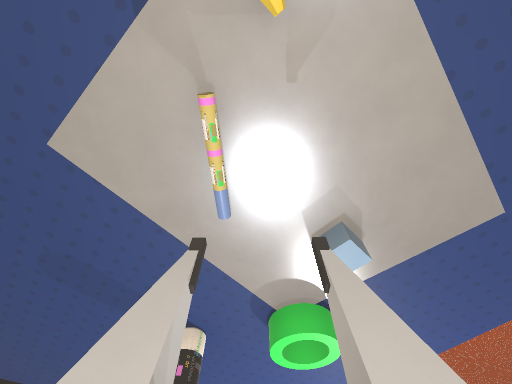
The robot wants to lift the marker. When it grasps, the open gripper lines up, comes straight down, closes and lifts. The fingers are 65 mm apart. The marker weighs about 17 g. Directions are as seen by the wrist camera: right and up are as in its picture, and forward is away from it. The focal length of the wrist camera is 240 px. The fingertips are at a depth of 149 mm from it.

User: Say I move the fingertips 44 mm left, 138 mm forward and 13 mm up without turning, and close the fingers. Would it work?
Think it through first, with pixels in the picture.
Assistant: Open fingertips: (193, 206) and (248, 205)
Their height above the table: 7 mm
Way in: clear.
The fingers overlap it by 9 mm from their tips.
Width at the pads: 15 mm
Once gripped, the pads press on it head-on.
Weight: about 17 g
Center of mass: (216, 163), 56 mm horizontally from the middle of where it's gripped
The pads can hold that.
Answer: Yes
